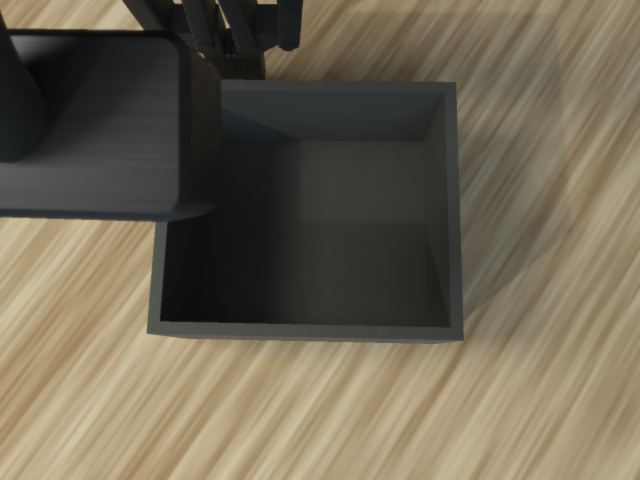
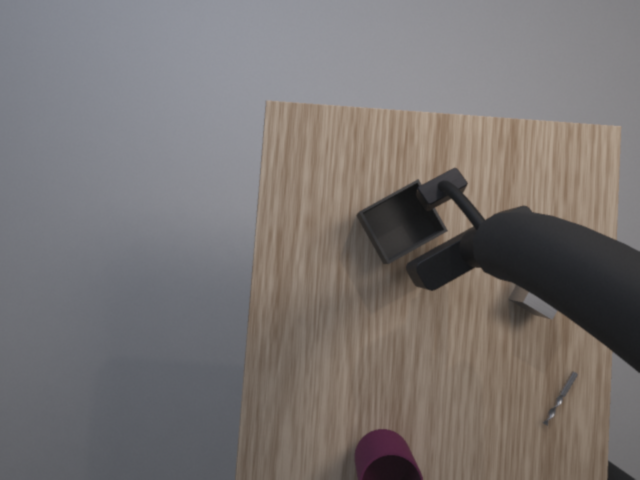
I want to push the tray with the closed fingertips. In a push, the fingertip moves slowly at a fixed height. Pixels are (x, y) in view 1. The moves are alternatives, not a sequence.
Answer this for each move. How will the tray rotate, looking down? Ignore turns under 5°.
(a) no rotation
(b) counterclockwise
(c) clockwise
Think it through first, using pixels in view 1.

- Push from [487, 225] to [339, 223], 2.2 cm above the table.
Center of mass: [310, 223]
The line of the push goes through the center of mass.
That leaves almost no lever to turn it.
Answer: a

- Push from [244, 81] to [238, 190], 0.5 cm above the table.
Center of mass: [310, 223]
Looking along the push, its line passes 3.1 cm right of the center of mass.
Pushing on the right turns it counterclockwise.
Answer: b

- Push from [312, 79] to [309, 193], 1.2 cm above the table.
Center of mass: [310, 223]
Looking along the push, its line passes 0.1 cm right of the center of mass.
That leaves almost no lever to turn it.
Answer: a
